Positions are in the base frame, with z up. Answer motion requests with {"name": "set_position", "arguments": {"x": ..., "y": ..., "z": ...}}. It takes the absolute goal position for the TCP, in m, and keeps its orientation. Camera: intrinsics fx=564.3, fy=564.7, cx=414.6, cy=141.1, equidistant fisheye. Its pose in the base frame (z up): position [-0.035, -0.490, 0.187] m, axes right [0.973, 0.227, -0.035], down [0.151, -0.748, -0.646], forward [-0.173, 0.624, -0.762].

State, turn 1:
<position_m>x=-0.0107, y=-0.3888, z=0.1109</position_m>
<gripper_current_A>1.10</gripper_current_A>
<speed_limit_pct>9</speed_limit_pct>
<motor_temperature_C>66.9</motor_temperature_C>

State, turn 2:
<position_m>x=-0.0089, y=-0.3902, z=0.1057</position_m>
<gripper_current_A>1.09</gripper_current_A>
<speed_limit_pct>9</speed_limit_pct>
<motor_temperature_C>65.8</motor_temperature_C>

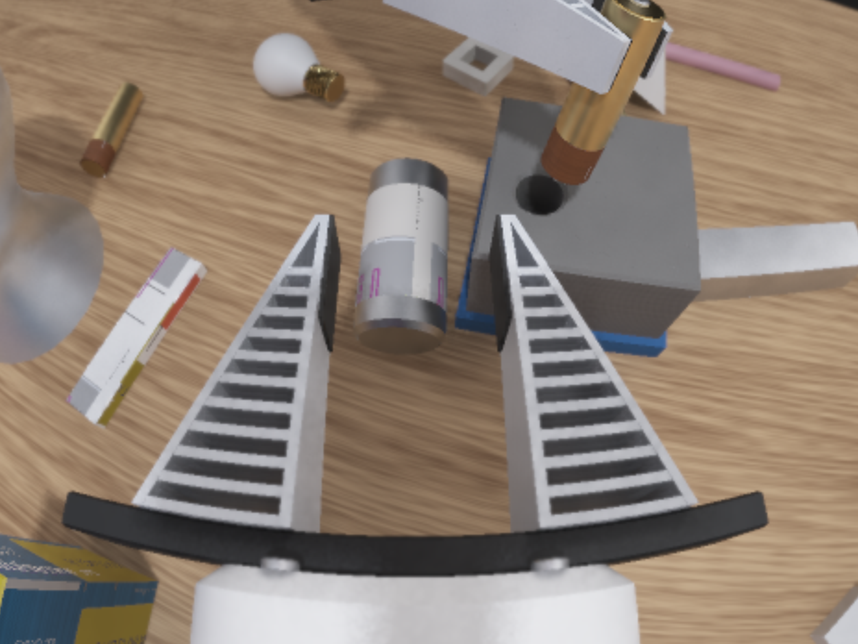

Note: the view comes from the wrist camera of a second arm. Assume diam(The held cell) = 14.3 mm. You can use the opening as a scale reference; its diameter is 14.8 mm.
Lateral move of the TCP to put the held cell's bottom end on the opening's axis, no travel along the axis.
{"name": "set_position", "arguments": {"x": -0.0135, "y": -0.3856, "z": 0.1057}}
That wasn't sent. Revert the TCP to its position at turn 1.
{"name": "set_position", "arguments": {"x": -0.0107, "y": -0.3888, "z": 0.1109}}
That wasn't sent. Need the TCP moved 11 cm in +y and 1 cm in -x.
{"name": "set_position", "arguments": {"x": -0.0189, "y": -0.2802, "z": 0.1057}}
